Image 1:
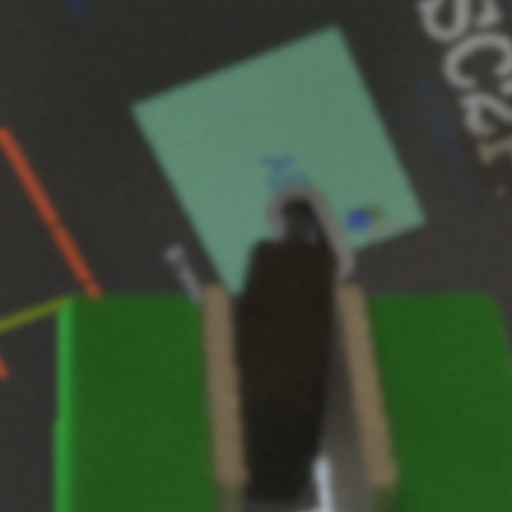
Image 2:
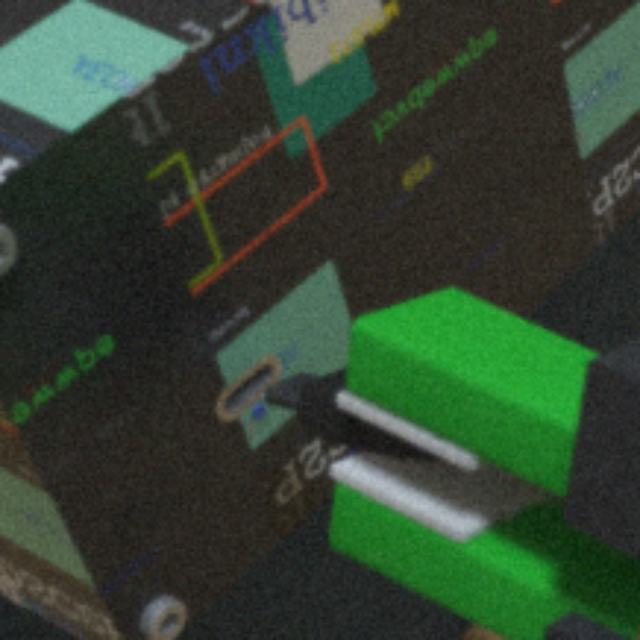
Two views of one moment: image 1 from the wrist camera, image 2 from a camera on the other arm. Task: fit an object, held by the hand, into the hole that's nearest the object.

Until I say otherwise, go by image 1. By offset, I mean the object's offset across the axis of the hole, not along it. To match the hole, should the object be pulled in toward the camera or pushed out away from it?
Pushed out

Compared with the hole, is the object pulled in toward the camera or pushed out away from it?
Pulled in

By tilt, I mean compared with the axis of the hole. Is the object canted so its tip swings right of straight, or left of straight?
Right

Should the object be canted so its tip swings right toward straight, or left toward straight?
Left

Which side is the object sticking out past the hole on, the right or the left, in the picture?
left

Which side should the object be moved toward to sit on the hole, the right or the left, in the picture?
right

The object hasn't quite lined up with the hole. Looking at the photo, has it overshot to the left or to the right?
It has overshot to the left.

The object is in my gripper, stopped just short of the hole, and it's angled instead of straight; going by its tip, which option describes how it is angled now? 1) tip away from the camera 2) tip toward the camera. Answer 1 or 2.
1

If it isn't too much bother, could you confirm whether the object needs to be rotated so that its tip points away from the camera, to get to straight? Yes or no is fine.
No

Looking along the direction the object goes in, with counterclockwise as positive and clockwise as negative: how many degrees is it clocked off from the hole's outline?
-25°
